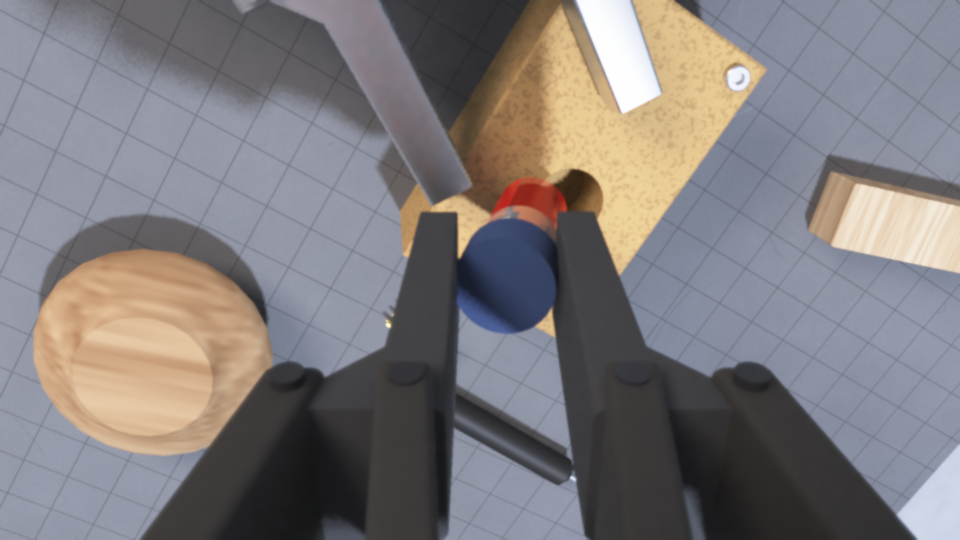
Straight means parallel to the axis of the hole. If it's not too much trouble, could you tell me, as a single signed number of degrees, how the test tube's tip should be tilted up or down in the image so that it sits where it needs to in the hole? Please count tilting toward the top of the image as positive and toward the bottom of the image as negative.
-1.9°
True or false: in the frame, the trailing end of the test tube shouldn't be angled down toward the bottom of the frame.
True
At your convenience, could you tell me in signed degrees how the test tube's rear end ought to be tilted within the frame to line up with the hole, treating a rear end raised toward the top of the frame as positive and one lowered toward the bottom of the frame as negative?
+1.9°
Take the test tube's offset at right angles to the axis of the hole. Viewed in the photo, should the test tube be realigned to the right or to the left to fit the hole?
Right
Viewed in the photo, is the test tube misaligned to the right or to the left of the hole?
Left
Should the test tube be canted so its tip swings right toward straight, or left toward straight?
Left
